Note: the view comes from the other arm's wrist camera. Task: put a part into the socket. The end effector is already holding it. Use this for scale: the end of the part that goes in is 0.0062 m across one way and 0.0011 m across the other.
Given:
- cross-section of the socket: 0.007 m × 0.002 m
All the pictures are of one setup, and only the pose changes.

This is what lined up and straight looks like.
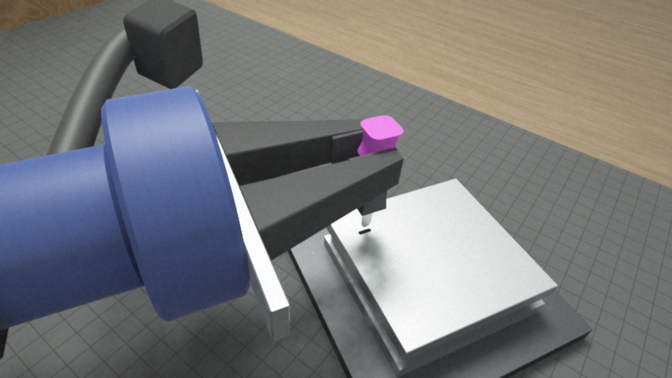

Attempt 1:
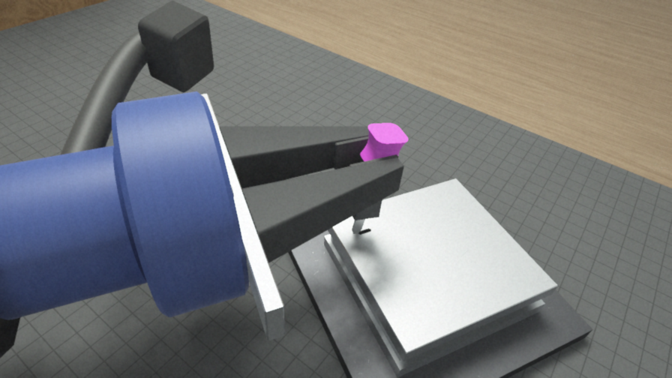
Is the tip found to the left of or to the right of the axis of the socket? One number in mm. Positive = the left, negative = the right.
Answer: 5
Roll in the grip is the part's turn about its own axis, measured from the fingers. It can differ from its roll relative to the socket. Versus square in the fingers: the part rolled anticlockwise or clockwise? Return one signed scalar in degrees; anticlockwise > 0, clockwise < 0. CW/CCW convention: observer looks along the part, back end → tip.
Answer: -2

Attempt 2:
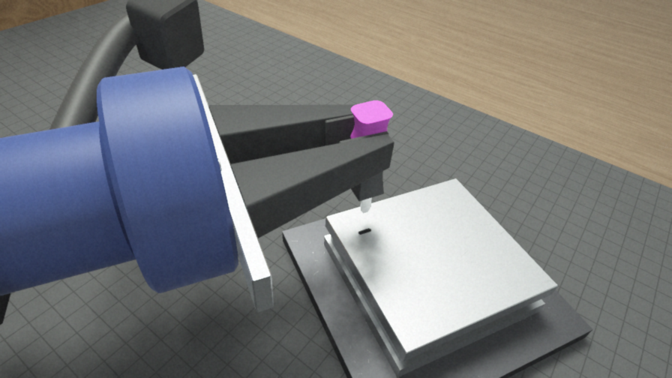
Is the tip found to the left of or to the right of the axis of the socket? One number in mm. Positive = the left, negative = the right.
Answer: 1
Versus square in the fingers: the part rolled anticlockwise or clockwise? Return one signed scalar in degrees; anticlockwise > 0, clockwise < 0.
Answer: 0

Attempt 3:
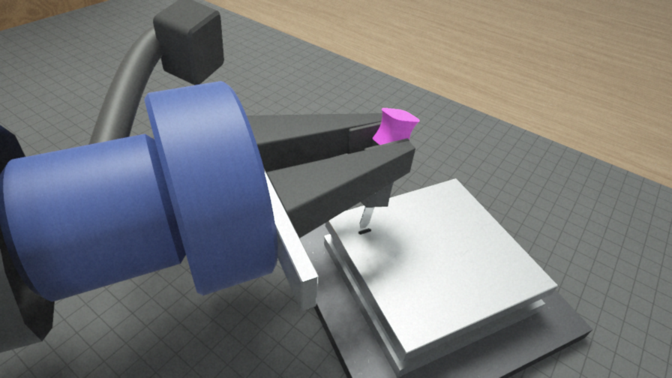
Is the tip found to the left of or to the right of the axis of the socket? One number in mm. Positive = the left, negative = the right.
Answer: 1
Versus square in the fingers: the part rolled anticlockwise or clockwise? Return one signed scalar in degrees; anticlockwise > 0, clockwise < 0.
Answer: -1

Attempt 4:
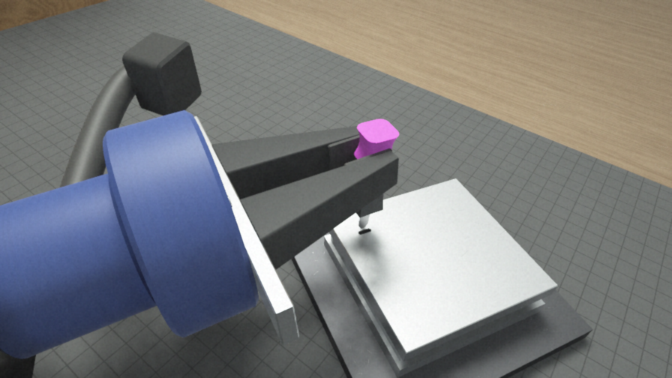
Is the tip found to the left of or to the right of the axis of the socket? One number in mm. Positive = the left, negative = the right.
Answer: 1
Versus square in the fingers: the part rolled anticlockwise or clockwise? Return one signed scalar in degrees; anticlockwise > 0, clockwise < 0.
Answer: 0

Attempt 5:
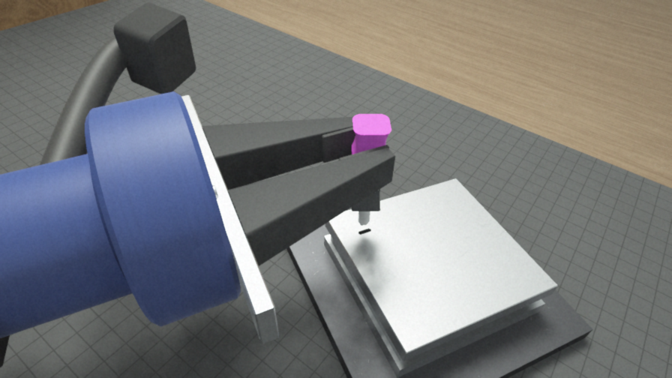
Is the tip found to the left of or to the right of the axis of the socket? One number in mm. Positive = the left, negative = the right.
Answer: 1
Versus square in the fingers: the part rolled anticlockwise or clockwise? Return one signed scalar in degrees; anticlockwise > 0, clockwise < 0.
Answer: -24

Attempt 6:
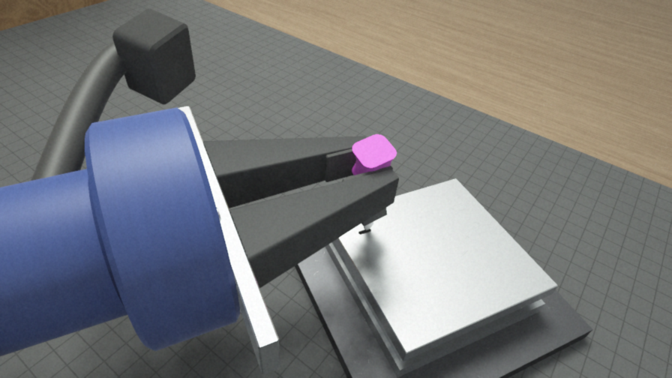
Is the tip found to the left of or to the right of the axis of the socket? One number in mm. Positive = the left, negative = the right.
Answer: -2
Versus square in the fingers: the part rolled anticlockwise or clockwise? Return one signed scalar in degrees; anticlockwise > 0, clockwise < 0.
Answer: 4
